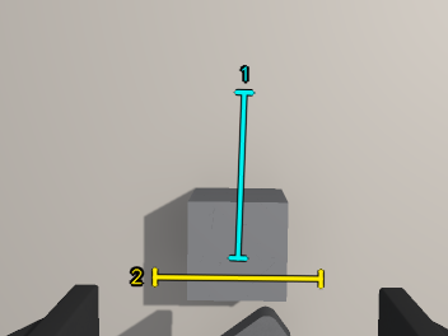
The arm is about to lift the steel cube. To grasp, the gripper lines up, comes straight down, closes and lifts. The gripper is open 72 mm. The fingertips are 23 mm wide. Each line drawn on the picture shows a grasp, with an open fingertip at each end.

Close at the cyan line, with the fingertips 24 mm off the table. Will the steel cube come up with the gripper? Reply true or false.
false
